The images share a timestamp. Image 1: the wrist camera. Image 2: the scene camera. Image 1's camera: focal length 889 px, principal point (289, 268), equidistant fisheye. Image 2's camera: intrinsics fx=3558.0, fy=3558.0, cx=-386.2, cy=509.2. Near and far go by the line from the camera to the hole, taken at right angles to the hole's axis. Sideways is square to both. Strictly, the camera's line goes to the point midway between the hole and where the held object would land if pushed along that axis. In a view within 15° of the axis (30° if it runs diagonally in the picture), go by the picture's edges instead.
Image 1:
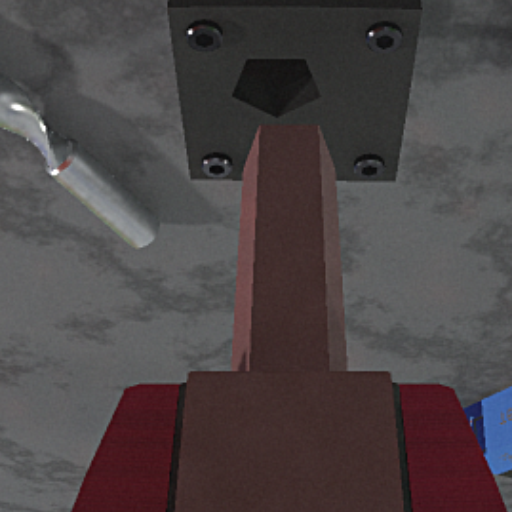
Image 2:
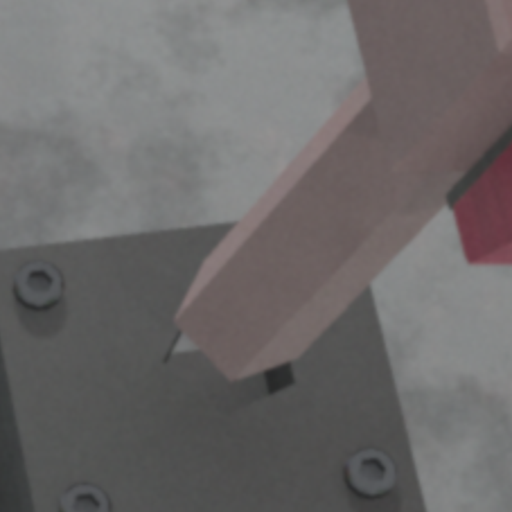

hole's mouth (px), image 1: (276, 86)
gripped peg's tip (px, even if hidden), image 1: (289, 155)
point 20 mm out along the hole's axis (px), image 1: (274, 180)
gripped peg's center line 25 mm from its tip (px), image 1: (289, 261)
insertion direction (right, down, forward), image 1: [0.01, -0.85, 0.53]
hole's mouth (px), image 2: (231, 353)
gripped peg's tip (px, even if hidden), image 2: (235, 323)
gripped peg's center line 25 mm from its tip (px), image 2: (334, 215)
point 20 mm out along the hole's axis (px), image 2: (262, 274)
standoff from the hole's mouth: 13.1 mm
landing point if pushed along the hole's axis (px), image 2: (215, 374)
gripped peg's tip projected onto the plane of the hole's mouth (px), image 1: (289, 95)
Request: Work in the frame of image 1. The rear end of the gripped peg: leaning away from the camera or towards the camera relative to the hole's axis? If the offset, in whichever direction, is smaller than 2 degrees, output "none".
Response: towards
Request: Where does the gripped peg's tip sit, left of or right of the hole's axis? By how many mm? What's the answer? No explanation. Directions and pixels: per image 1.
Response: 2.3 mm right
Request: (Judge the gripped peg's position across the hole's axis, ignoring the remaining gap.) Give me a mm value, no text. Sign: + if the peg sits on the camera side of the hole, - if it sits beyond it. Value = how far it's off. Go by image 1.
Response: -2.2
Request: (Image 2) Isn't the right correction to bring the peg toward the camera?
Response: No
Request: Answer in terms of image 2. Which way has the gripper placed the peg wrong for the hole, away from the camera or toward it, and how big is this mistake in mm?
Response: Toward the camera, 3.1 mm.
